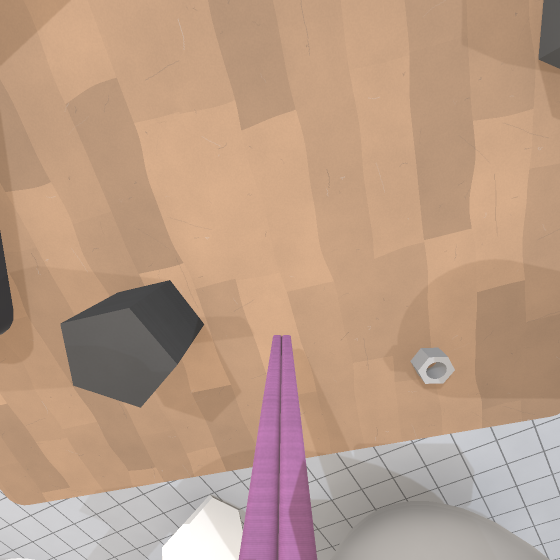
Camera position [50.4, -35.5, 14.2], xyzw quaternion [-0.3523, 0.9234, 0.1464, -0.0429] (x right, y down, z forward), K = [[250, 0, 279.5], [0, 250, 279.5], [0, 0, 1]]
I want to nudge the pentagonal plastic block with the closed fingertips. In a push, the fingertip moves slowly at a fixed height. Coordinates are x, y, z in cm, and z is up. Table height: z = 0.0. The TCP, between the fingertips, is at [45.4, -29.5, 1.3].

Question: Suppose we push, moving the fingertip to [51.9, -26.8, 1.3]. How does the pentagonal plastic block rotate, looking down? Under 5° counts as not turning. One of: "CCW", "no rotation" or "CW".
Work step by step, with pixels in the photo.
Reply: The push goes from [282, 341] to [162, 304].
In the photo, it goes mostly left.
The center of mass is at [140, 337]. Projected to the push's height, it's at [147, 331].
The push's line passes above the center of mass.
Pushing left, above the center of mass, turns it counterclockwise.
Answer: CCW

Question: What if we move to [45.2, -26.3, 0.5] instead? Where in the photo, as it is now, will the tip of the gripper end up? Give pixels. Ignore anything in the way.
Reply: [251, 368]

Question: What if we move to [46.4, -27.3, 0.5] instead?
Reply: [245, 347]
